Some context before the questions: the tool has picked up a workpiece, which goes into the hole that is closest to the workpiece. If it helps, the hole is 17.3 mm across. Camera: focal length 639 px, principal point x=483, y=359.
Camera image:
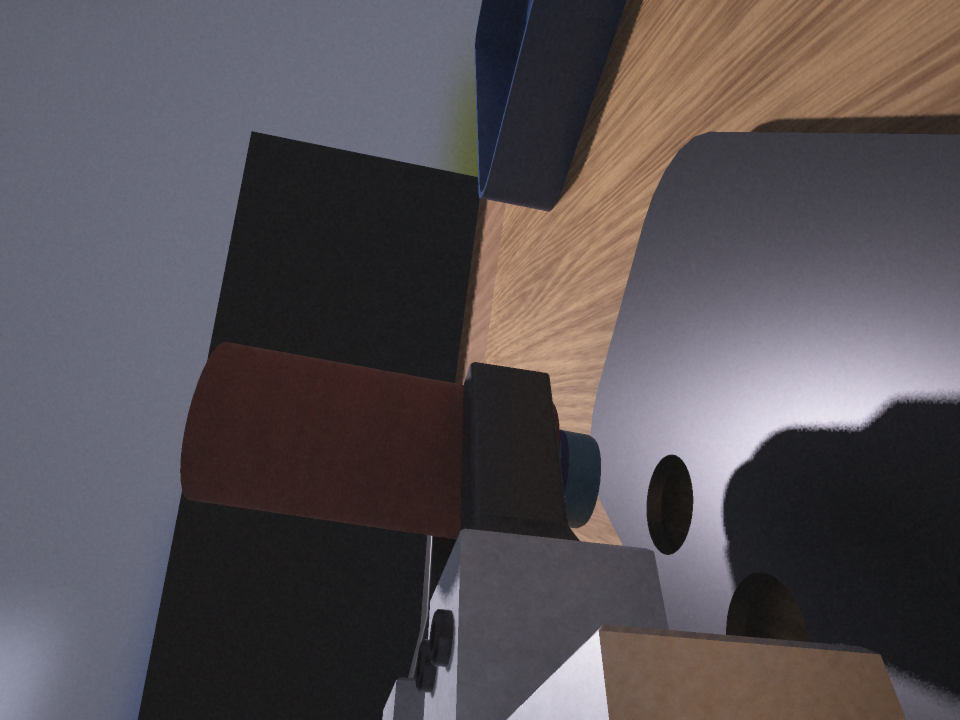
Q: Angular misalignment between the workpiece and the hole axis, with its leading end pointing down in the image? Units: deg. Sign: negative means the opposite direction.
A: 2
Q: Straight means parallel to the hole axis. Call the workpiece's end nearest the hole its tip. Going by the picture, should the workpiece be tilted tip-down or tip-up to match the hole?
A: tip-up
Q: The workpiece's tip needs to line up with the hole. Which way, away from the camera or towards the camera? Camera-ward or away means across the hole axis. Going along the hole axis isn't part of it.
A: away
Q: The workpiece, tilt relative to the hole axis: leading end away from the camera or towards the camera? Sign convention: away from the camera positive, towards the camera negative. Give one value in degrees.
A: -2
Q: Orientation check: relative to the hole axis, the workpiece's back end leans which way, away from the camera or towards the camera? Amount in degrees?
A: 2° away
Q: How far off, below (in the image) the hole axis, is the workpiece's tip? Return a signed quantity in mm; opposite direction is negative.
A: -2.0
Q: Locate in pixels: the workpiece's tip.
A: x=585, y=481
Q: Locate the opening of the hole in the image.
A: x=668, y=503
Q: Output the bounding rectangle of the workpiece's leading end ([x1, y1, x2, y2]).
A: [570, 437, 601, 526]
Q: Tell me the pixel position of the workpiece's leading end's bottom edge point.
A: x=579, y=526
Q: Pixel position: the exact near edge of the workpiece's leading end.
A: x=600, y=482
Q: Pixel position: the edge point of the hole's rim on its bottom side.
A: x=664, y=554
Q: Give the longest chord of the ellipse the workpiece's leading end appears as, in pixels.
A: 89
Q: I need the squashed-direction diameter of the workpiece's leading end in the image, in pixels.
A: 28
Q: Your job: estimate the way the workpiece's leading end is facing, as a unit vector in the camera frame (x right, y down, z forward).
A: [0.97, 0.18, 0.13]
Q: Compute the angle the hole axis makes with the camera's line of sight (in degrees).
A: 63
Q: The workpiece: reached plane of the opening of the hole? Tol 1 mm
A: no
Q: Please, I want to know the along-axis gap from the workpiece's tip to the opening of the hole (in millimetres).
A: 17.7
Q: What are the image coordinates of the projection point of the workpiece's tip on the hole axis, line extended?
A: x=572, y=492
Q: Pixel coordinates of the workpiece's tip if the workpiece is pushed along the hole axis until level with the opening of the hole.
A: x=685, y=493
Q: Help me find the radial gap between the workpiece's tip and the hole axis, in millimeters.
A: 6.1
